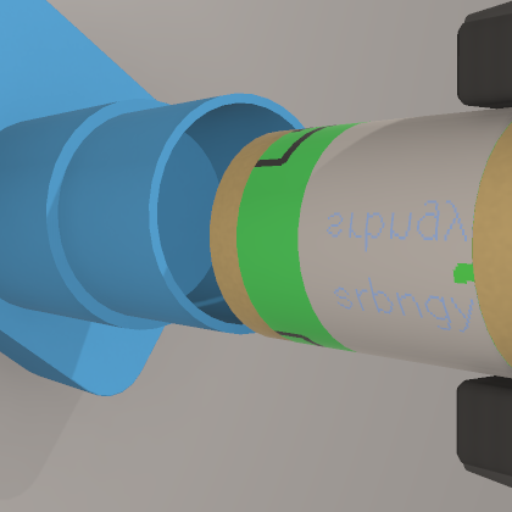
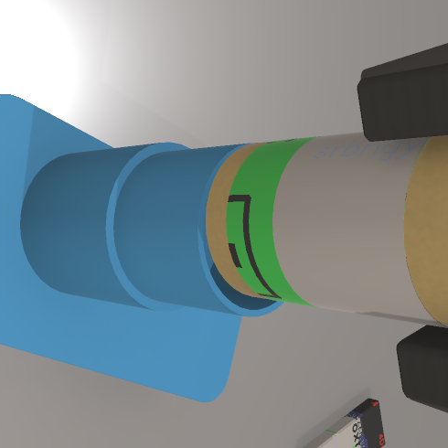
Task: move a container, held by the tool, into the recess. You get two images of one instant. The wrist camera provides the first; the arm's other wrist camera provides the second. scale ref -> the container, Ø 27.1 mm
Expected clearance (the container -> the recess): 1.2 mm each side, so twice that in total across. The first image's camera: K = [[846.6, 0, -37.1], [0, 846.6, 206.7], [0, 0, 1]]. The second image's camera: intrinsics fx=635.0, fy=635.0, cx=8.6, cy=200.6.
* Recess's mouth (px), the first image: (246, 213)
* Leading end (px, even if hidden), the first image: (273, 234)
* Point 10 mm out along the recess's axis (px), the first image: (305, 213)
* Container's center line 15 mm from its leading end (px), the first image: (376, 237)
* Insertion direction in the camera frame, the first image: [-0.43, 0.01, 0.90]
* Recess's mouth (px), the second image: (257, 229)
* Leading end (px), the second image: (252, 219)
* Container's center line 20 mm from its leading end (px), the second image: (360, 222)
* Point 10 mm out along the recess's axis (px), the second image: (307, 231)
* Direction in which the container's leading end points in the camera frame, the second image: [-0.48, 0.00, 0.88]
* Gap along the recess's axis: 2 mm
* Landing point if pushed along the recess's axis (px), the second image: (244, 219)
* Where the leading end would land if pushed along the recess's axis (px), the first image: (264, 234)

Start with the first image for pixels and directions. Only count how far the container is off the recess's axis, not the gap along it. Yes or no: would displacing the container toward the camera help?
Yes

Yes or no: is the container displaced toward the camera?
No

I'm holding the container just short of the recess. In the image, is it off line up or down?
down

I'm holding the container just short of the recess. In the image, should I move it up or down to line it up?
up

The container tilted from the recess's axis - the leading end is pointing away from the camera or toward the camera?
Toward

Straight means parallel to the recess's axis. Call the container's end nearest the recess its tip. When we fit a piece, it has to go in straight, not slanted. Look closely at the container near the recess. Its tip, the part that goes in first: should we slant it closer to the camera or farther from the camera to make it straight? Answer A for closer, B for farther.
B

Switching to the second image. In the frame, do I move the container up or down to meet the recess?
down

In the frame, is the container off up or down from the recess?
up
